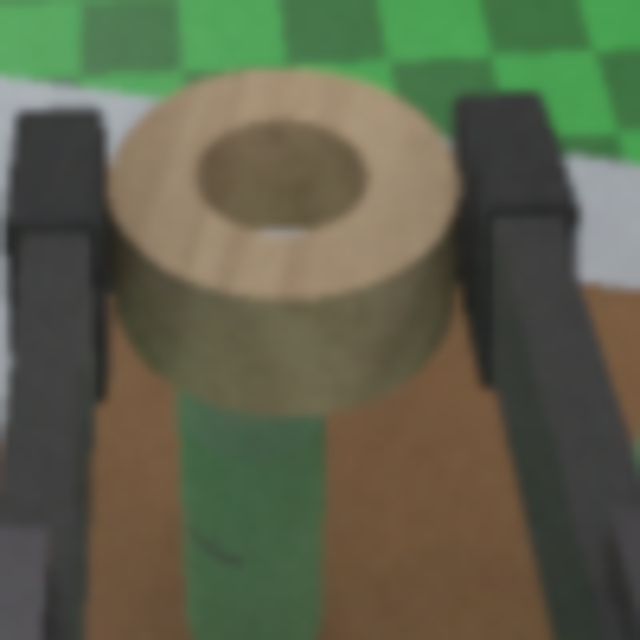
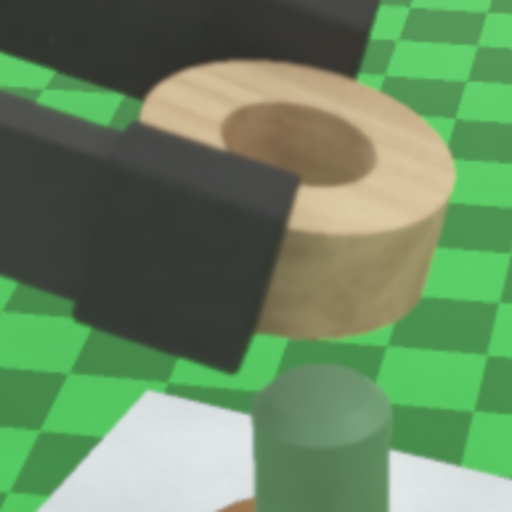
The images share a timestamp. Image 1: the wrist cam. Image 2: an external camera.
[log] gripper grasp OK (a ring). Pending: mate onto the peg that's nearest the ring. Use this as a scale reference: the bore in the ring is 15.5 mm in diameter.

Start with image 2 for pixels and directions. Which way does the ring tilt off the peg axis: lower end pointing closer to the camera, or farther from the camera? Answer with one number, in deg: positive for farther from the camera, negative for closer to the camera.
3
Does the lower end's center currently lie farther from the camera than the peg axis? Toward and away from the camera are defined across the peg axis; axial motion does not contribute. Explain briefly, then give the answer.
Image 2: lower end at (275, 249), peg at (320, 391)
Image 1: lower end at (283, 288), peg at (251, 379)
Let g be the gap along the axis, d the offset away from image 2's camera, and s the offset to the right in image 2
s ≈ -4.3 mm
In image 2 it looks 14.3 mm out along the axis: 0.83 g + 0.56 d + 0.01 s = 14.3
In image 1 it looks 3.0 mm across the axis (right is positive): -0.97 d - 0.26 s = 3.0
Solving: g = 18.6 mm, d = -1.9 mm
Final answer: No
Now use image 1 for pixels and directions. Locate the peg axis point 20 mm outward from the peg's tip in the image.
(249, 243)
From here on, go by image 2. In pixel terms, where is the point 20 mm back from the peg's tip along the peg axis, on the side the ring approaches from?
(317, 226)
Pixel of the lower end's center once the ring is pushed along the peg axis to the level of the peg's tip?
(279, 403)
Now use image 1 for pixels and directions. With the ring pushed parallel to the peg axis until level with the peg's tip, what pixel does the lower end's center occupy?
(283, 413)
